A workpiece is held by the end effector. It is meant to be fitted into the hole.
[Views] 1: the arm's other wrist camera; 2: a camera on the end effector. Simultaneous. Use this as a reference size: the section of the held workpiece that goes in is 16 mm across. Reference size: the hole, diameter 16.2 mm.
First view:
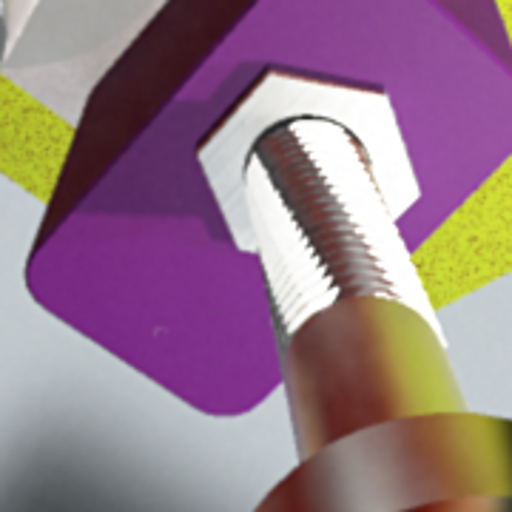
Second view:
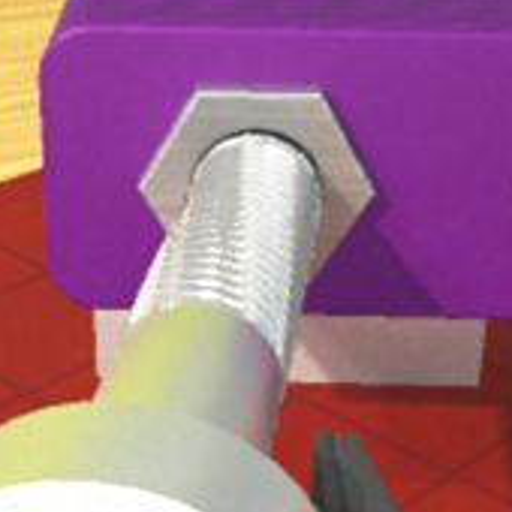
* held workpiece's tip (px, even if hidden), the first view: (308, 178)
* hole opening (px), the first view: (309, 175)
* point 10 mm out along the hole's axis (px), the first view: (309, 210)
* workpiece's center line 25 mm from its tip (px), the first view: (334, 265)
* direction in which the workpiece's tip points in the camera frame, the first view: [-0.24, -0.50, 0.83]
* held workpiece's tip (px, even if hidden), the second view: (256, 196)
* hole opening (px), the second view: (256, 192)
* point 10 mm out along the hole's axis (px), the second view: (255, 228)
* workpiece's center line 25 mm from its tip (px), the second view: (229, 280)
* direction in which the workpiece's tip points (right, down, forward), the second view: [0.14, -0.46, 0.88]
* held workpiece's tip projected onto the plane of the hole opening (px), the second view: (256, 193)
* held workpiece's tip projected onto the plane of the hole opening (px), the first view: (308, 175)
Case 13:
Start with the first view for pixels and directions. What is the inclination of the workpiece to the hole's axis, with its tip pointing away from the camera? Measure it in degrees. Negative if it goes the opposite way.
2
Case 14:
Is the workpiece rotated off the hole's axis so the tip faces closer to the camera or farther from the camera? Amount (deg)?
2° farther
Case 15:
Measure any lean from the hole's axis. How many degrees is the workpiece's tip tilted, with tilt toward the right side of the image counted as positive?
-6°
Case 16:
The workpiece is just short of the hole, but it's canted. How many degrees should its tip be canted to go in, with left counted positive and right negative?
-6°
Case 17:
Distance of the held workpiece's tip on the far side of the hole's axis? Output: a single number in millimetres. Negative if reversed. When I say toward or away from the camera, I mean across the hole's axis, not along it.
0.0
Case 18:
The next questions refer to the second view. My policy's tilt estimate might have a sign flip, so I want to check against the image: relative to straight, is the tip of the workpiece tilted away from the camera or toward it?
The tip is tilted away from the camera.
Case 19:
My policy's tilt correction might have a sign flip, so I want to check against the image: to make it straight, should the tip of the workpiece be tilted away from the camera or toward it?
The tip should be tilted toward the camera.
